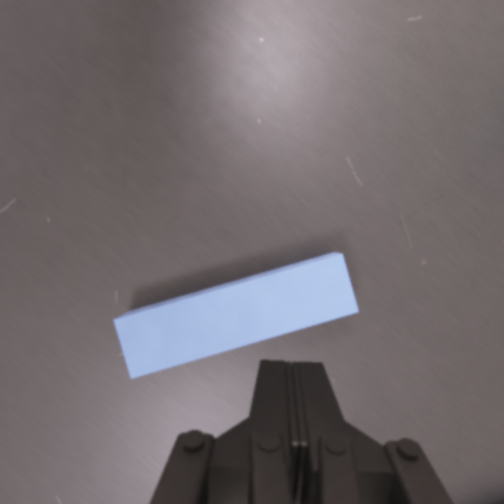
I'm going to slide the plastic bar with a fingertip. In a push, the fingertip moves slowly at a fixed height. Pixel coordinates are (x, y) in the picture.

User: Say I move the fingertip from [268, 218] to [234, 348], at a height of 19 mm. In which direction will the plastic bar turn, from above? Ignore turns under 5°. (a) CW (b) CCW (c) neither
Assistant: a
